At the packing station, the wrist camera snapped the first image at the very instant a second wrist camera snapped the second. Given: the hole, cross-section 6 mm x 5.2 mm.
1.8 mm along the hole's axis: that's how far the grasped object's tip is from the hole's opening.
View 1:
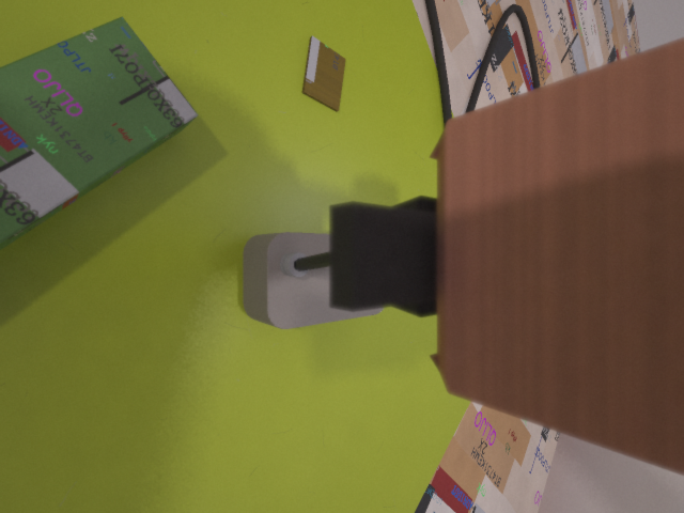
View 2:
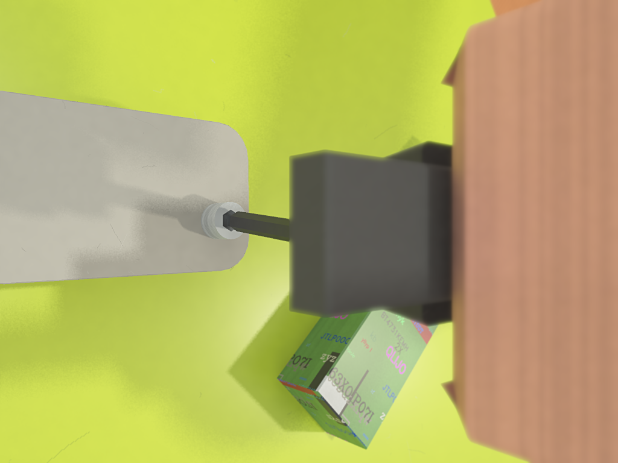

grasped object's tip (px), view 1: (300, 264)
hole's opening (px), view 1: (299, 264)
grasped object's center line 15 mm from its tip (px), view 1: (320, 260)
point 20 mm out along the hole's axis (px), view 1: (328, 266)
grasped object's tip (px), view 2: (236, 221)
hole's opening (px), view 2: (231, 220)
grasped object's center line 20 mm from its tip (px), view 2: (282, 229)
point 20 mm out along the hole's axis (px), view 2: (274, 218)
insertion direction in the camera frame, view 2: [-0.64, 0.01, 0.77]
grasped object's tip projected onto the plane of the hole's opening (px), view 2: (233, 221)
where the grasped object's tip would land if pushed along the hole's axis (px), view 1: (298, 264)
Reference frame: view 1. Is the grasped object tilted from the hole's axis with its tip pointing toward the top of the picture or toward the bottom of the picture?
down
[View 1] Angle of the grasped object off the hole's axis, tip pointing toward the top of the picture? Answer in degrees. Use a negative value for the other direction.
-7
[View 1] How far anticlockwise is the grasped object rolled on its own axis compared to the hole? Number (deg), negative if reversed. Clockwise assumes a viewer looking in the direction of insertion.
0
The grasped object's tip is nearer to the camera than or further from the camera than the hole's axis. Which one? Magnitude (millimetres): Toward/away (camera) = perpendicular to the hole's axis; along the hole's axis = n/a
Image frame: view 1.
nearer, 0.7 mm
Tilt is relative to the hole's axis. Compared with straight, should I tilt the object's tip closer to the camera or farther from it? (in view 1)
Closer to the camera.
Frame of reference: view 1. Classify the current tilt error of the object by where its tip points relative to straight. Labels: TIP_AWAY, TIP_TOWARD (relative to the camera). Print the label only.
TIP_AWAY
